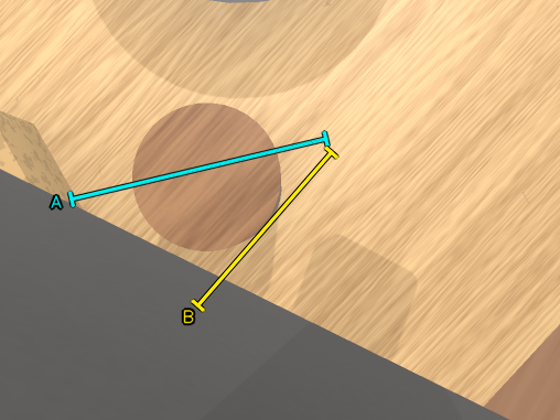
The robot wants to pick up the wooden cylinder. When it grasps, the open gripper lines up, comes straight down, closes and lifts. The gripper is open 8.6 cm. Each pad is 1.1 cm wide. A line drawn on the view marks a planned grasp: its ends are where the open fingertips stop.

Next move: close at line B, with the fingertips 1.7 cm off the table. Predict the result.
It slips out as the fingers close.
